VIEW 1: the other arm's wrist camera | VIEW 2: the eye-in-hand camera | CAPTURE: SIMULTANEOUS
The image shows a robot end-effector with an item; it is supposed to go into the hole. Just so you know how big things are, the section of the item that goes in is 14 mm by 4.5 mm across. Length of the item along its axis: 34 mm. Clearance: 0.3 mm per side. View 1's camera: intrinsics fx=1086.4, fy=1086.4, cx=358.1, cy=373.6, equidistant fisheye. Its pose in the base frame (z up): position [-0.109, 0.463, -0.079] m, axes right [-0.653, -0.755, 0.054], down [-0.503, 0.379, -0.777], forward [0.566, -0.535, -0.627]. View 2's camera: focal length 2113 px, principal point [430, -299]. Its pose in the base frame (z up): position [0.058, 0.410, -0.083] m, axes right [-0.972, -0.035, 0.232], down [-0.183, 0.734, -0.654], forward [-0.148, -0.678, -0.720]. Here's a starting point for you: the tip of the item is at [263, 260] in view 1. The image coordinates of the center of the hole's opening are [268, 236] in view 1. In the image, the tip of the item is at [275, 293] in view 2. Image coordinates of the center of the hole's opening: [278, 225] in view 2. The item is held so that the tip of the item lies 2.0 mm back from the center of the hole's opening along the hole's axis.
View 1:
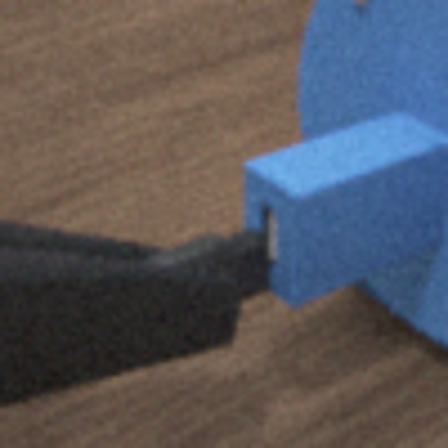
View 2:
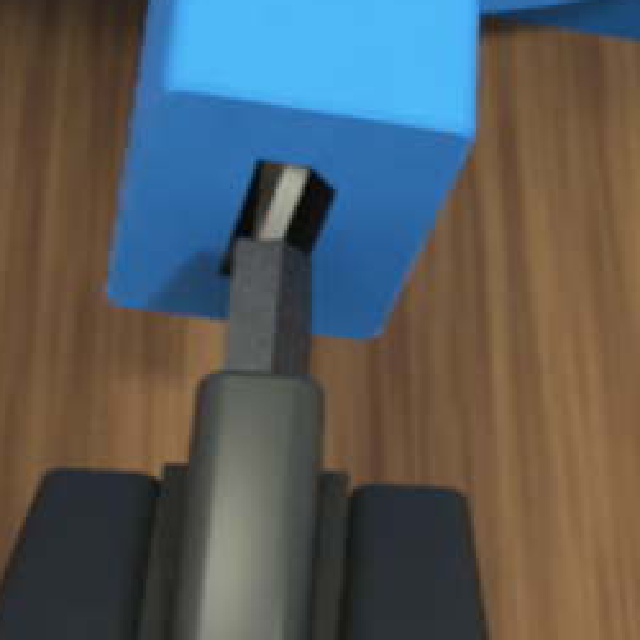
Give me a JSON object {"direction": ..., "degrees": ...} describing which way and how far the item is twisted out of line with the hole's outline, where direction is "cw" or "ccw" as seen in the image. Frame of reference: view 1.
{"direction": "ccw", "degrees": 11}
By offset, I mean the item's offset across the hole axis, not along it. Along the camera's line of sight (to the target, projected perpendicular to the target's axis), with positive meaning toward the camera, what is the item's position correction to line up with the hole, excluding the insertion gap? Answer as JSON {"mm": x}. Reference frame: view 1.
{"mm": 2}
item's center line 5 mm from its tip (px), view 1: [243, 268]
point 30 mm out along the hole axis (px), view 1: [144, 286]
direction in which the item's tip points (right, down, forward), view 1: [0.76, -0.38, 0.53]
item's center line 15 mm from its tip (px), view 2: [253, 539]
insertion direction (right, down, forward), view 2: [0.04, -0.73, 0.68]
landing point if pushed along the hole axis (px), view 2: [278, 263]
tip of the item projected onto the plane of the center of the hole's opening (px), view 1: [270, 257]
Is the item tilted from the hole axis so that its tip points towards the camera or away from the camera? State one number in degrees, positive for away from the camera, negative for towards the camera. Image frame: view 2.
0
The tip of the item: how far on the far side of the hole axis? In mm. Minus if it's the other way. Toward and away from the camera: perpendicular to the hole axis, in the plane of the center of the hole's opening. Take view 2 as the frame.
5
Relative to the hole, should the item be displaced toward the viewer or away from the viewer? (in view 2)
Toward the viewer
